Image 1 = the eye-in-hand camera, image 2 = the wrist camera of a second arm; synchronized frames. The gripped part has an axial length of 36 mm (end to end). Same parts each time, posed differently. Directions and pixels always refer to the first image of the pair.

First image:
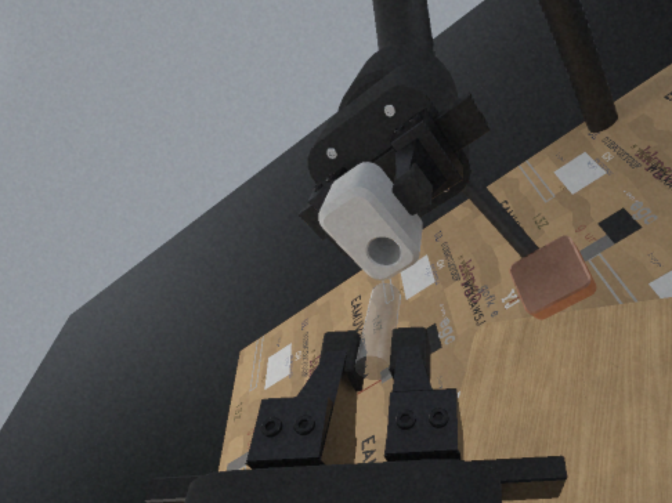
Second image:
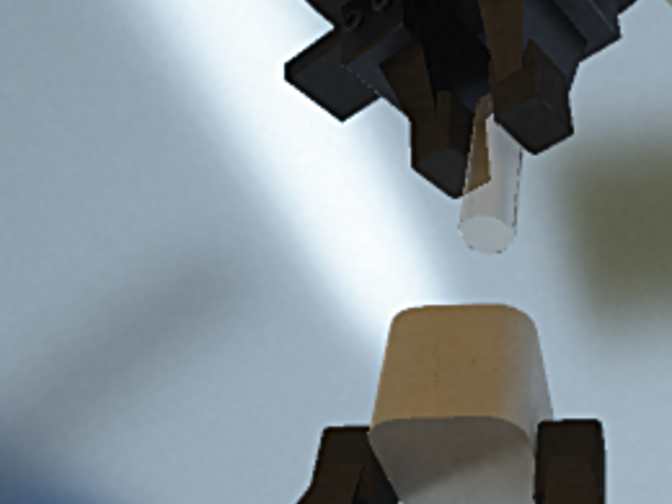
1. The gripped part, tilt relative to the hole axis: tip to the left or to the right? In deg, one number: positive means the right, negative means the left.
0
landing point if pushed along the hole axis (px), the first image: [392, 260]

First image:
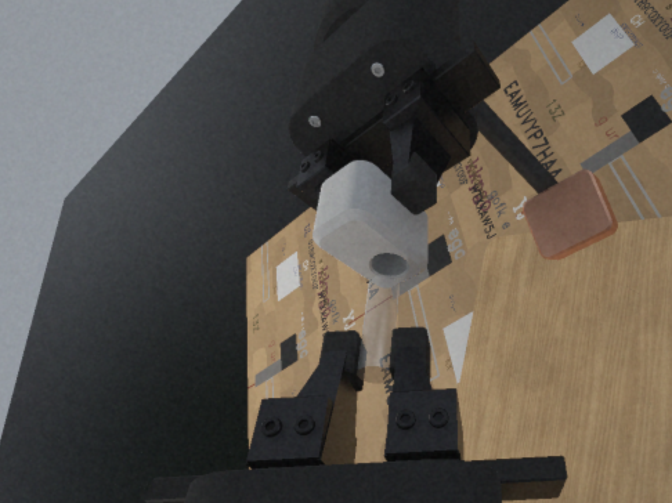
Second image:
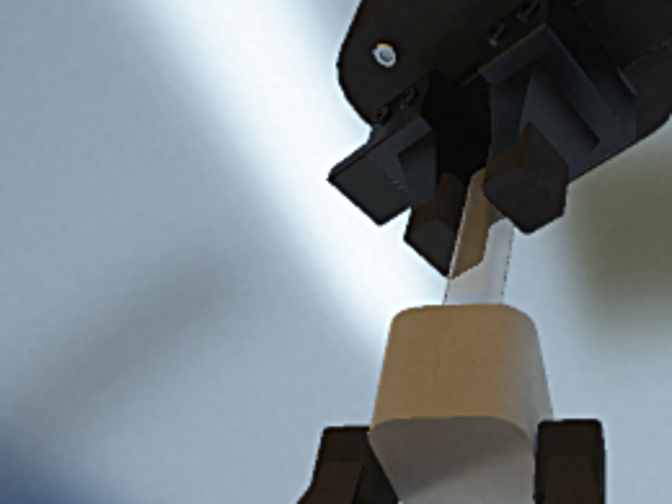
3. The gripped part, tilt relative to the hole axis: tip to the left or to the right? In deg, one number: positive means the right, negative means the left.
2
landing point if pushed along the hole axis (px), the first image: [385, 268]

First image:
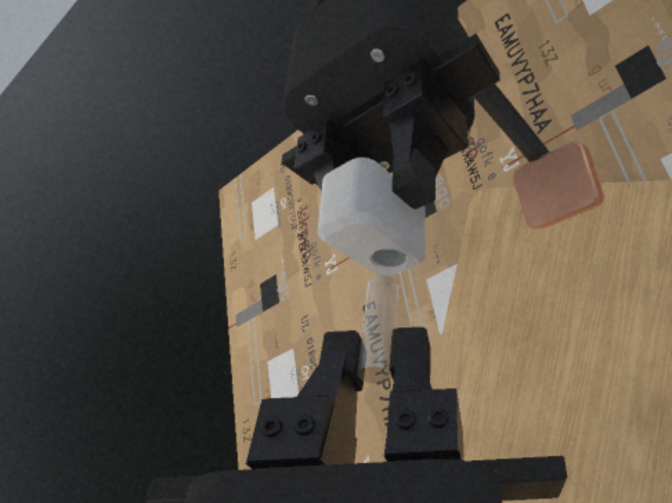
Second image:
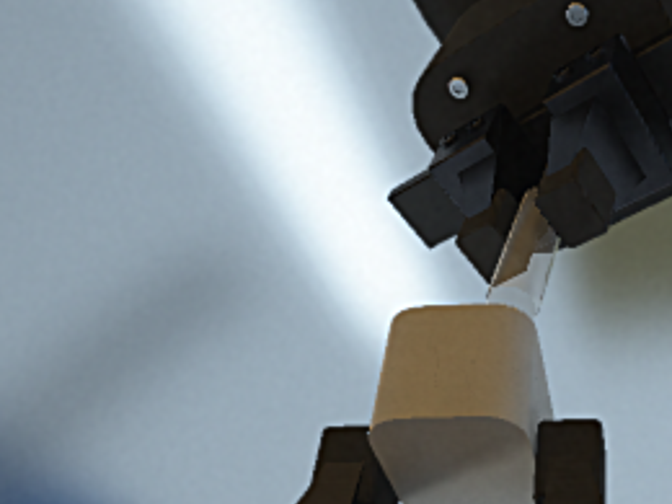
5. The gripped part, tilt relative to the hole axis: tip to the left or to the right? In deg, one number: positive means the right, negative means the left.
2
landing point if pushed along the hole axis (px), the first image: [384, 248]

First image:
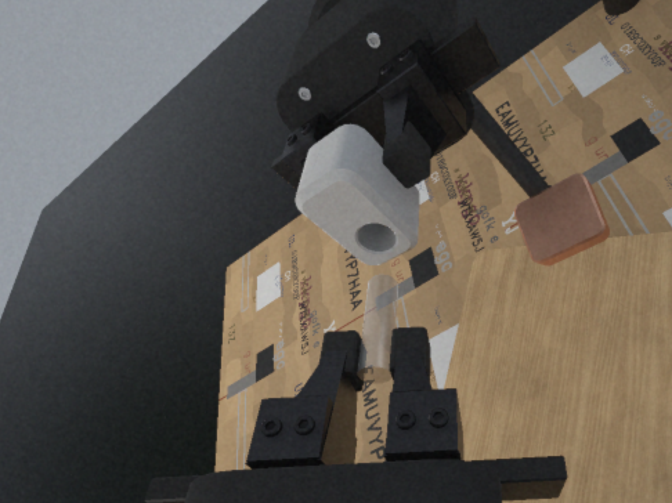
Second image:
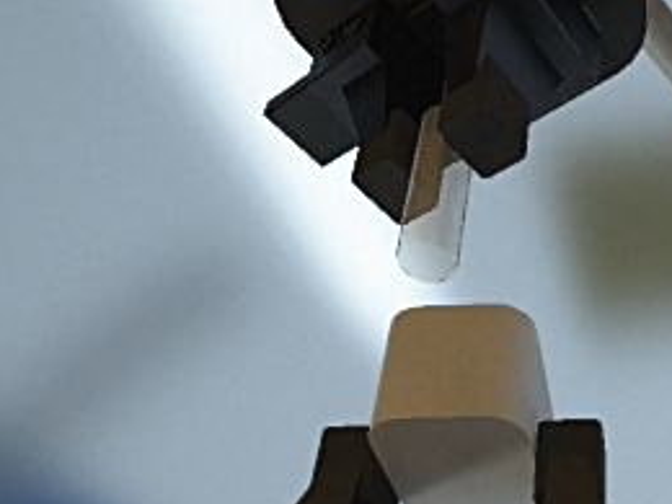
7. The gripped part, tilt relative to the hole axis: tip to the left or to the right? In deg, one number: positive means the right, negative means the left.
0
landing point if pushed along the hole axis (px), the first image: [385, 268]

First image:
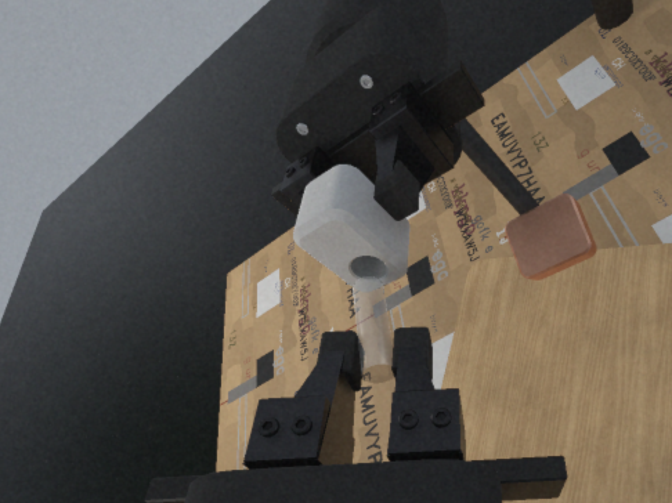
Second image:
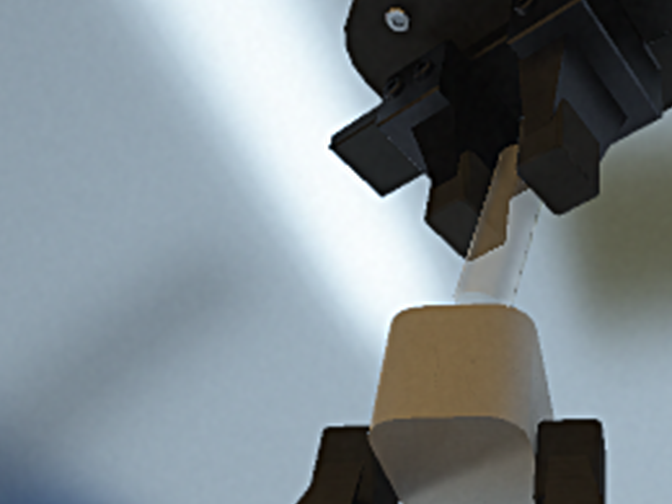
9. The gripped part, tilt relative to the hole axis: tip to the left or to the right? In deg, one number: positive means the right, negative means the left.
-10
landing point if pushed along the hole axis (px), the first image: [369, 270]

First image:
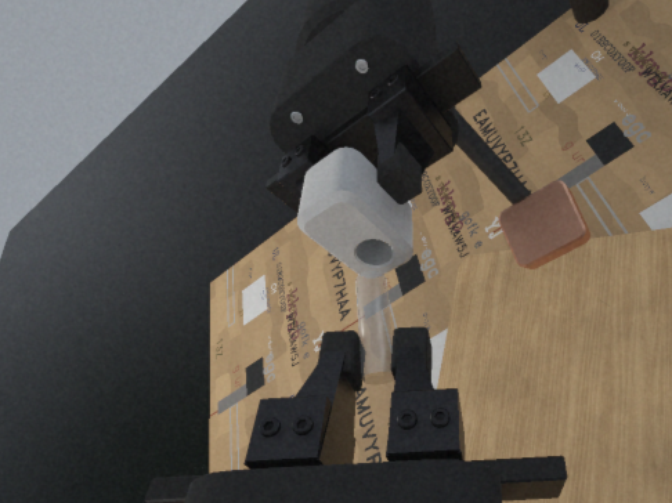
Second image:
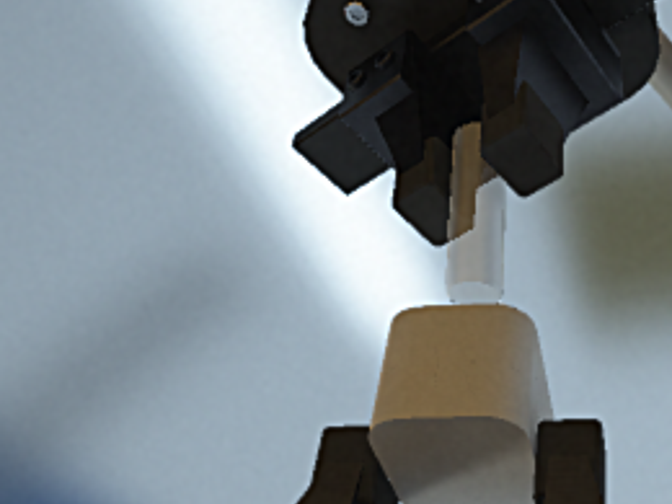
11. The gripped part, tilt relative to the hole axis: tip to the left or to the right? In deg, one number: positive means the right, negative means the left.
-6
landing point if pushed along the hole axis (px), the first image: [372, 256]
